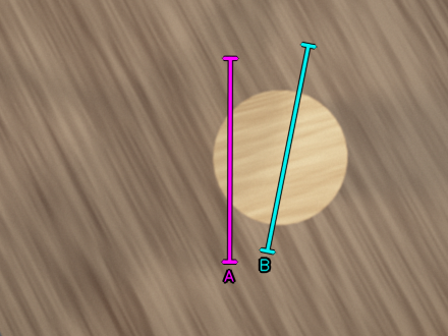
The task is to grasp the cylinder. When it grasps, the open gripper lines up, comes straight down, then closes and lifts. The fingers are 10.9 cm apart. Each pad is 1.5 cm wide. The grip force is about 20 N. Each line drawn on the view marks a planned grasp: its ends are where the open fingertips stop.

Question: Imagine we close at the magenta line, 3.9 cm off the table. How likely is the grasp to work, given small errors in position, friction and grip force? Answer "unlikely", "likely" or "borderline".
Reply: unlikely
